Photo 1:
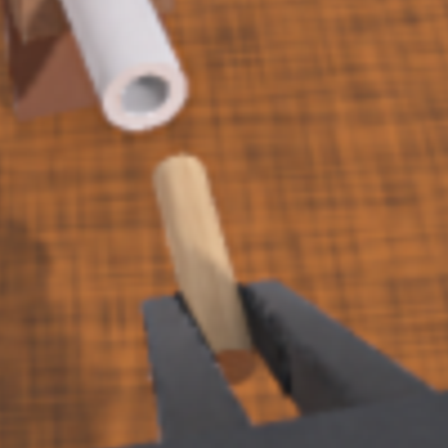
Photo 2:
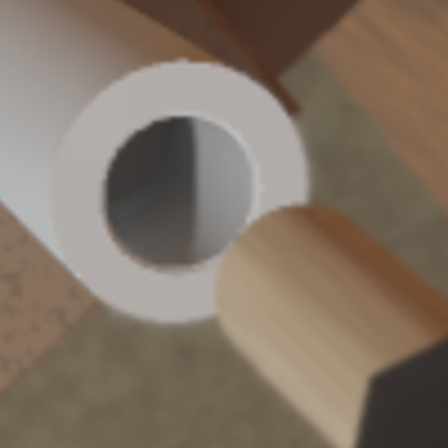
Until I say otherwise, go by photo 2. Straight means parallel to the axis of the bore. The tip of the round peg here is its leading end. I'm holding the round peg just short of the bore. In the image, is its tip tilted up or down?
Up

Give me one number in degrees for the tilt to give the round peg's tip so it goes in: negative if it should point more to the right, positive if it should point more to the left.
-3°

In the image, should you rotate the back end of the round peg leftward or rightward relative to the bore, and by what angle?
Leftward, 3°
